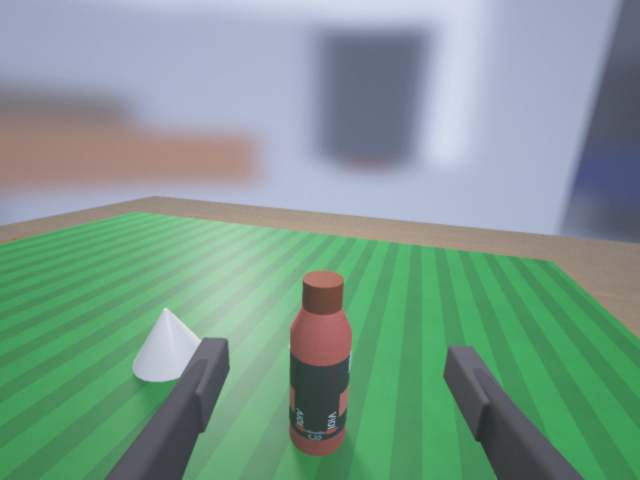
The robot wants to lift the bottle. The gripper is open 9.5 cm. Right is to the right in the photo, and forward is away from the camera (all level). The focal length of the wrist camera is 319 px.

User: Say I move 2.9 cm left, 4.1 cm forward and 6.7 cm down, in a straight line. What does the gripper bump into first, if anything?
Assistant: Nothing

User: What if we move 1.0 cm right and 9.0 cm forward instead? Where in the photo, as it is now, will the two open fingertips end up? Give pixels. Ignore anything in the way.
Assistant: (277, 273) and (411, 277)

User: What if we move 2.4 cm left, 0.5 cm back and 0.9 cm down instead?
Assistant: (171, 379) and (391, 386)
